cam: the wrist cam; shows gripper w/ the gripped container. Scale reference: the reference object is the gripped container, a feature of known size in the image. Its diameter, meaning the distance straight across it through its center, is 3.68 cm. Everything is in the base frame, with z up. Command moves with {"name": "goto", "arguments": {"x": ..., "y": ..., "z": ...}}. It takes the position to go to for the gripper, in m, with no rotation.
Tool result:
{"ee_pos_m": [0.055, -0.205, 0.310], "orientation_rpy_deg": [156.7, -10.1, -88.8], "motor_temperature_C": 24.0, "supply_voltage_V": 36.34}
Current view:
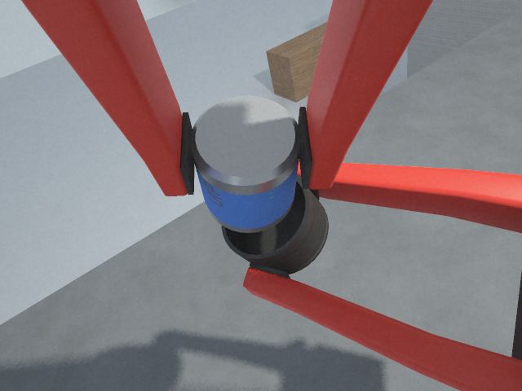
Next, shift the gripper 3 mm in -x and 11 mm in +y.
{"name": "goto", "arguments": {"x": 0.052, "y": -0.194, "z": 0.310}}
